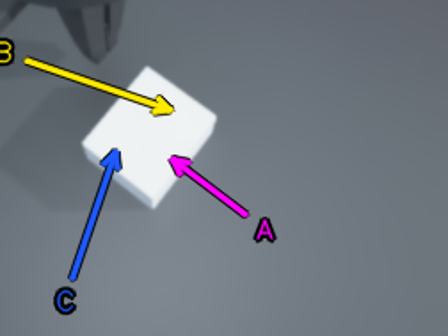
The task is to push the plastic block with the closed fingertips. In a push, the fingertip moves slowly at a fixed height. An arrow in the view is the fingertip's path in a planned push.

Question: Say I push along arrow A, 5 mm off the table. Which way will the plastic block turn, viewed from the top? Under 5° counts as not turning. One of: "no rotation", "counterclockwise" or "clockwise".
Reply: no rotation
